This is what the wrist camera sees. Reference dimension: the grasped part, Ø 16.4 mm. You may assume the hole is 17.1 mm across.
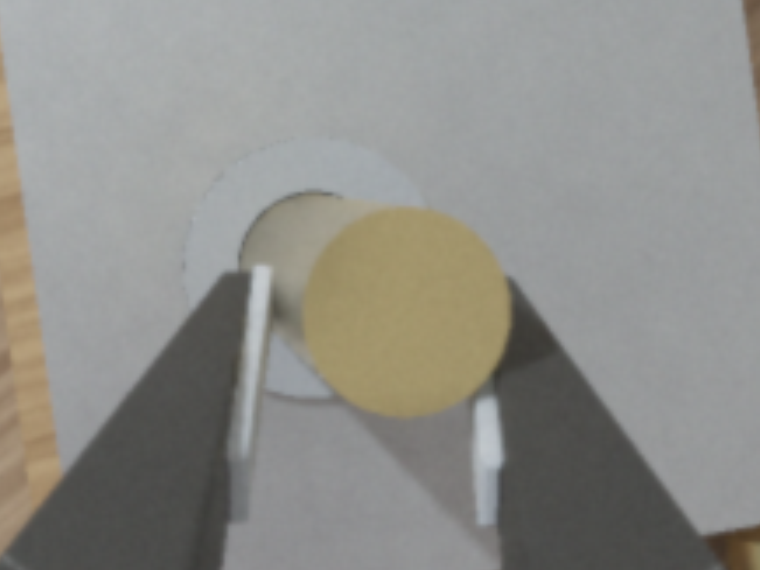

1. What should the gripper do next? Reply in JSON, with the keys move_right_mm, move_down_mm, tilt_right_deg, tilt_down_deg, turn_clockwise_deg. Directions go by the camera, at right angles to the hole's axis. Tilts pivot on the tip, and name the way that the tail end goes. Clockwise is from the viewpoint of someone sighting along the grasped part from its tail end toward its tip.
{"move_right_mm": 0.1, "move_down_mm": 0.0, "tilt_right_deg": 0, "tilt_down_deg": 0, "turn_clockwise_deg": 0}
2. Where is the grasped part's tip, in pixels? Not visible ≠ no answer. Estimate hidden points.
[313, 267]
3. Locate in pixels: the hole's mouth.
[314, 267]
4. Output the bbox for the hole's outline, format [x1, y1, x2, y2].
[237, 190, 389, 343]
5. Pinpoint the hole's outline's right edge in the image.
[389, 266]
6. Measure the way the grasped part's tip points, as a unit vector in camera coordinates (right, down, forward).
[-0.16, 0.02, 0.99]
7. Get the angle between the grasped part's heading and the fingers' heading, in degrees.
23°
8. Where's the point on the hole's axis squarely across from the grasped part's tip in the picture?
[314, 267]
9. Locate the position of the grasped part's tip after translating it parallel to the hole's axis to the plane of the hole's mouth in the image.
[313, 267]
